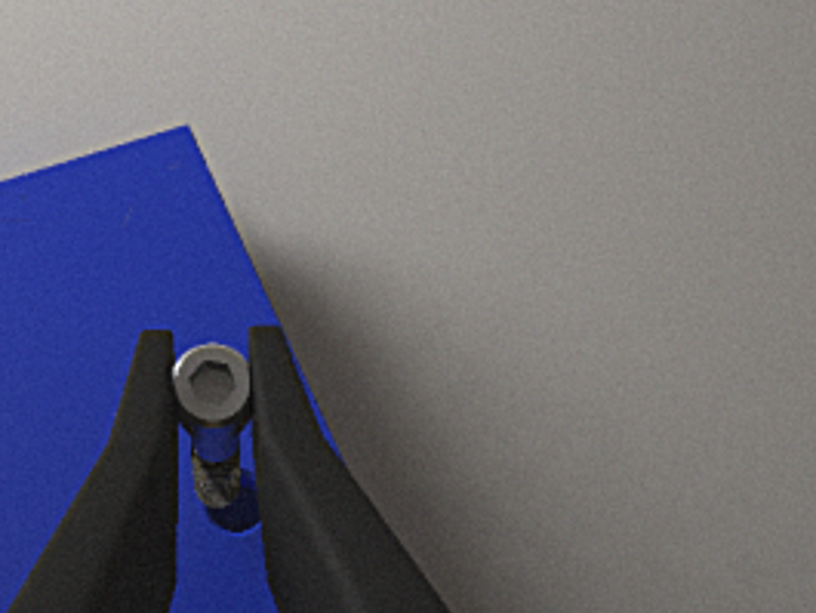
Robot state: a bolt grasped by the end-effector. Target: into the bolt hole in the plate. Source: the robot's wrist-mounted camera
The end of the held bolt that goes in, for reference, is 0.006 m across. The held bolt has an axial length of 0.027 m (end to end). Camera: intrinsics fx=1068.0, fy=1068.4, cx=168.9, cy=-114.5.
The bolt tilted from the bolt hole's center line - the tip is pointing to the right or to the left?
Left
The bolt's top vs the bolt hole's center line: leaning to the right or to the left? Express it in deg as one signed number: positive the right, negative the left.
2.9
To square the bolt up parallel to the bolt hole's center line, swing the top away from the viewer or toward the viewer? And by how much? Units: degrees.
Away, 7.9°
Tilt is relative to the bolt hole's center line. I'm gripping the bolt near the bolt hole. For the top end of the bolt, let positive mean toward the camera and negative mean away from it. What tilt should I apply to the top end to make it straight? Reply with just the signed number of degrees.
-7.9
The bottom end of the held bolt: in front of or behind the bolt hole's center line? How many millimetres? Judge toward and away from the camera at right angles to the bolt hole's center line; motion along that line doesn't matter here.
Behind, 0.3 mm
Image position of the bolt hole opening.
(236, 500)
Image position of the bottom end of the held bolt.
(217, 483)
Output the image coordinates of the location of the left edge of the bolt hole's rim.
(209, 505)
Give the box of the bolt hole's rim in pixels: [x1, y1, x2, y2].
[208, 472, 264, 530]
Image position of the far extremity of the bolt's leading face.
(213, 459)
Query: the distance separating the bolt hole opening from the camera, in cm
15.7 cm
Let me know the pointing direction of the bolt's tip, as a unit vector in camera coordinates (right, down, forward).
[0.05, 0.77, 0.64]
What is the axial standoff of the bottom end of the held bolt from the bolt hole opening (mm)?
4.2 mm
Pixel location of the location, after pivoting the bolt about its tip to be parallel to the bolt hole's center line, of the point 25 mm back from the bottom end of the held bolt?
(197, 361)
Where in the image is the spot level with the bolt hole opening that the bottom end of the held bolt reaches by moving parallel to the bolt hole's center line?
(220, 501)
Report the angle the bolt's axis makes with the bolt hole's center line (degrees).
8.4°
